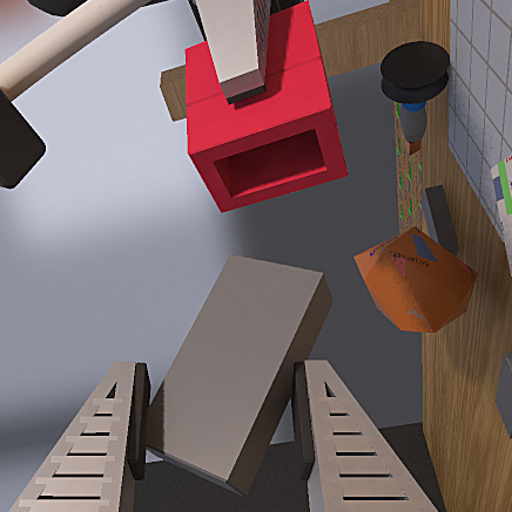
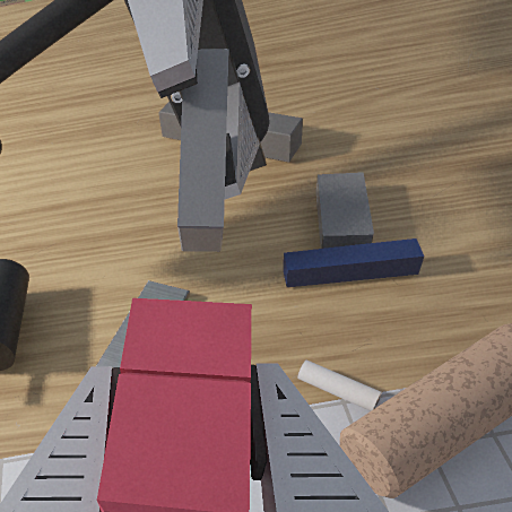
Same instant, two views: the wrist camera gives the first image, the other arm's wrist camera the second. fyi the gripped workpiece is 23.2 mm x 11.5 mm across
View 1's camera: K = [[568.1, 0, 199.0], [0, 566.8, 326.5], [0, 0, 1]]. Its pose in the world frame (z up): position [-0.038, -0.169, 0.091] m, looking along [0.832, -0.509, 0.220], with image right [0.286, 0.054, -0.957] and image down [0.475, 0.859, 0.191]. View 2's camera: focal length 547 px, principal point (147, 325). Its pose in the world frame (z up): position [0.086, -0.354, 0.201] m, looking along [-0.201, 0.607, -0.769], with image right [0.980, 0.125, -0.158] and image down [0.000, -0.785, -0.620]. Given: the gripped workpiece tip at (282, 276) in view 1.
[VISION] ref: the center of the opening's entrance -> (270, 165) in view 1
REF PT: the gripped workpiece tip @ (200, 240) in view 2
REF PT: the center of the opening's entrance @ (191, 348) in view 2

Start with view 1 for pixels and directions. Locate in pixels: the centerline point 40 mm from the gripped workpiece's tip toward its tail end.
(205, 432)
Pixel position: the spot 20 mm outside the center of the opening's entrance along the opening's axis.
(277, 225)
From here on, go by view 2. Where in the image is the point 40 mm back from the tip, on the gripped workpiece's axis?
(205, 101)
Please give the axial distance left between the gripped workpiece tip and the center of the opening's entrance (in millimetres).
34.9 mm
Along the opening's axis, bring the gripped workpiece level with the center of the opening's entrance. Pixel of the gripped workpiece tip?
(191, 347)
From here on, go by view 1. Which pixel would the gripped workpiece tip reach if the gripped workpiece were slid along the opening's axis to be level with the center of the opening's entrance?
(268, 166)
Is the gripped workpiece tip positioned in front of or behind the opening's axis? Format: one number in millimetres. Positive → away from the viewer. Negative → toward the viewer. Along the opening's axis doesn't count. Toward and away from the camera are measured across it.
0.0
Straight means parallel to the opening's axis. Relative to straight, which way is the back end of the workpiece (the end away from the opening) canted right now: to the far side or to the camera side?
Far side
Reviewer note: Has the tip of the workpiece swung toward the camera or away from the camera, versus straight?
The tip has swung 4° toward the camera.
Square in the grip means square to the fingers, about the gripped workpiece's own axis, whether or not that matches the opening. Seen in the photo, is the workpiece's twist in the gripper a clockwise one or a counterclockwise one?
It's a counterclockwise twist.
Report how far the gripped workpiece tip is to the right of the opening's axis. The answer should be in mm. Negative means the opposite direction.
-0.4
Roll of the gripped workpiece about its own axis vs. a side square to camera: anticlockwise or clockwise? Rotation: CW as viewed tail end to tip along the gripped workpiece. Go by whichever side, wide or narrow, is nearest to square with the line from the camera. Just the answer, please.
anticlockwise
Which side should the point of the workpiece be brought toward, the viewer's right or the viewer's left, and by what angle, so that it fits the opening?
The viewer's left, 29°
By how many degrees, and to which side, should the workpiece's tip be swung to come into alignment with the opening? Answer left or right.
29 degrees, left
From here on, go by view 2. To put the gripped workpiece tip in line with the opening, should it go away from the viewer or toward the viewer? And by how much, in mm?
away, 0.4 mm
